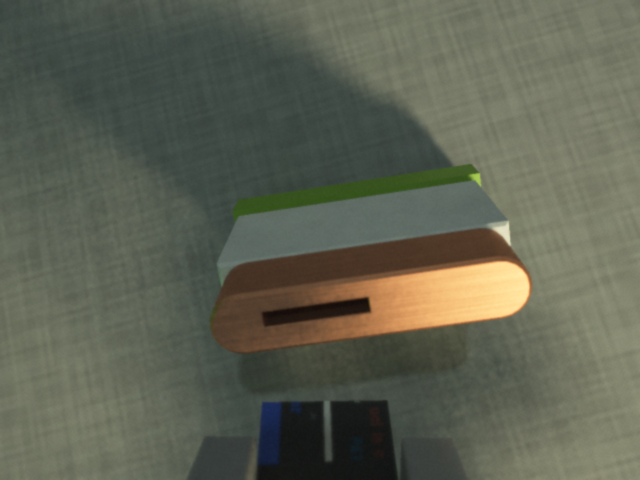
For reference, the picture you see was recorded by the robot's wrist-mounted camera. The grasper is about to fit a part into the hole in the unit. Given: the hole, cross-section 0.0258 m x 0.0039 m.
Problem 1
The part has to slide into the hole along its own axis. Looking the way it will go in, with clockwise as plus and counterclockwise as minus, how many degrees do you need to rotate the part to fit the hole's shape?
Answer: -9°
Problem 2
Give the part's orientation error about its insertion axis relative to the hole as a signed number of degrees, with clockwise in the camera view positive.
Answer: 9°
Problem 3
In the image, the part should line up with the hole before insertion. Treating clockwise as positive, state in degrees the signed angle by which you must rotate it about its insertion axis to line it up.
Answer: -9°
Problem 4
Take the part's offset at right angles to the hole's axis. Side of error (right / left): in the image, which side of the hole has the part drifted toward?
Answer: Right
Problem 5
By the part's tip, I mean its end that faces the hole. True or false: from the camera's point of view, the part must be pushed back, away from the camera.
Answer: False
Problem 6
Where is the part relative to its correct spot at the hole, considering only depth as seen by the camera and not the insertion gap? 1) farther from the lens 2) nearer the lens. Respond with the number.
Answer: 1
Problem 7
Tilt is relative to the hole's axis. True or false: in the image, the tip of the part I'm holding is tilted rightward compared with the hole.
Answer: False
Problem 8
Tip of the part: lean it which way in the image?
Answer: Right
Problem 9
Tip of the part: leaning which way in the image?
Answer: Left
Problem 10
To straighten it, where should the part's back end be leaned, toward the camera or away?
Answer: It should be leaned toward the camera.
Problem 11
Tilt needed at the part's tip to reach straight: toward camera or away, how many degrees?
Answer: Away, 13°
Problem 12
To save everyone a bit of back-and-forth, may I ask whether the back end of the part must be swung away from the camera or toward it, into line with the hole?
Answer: Toward
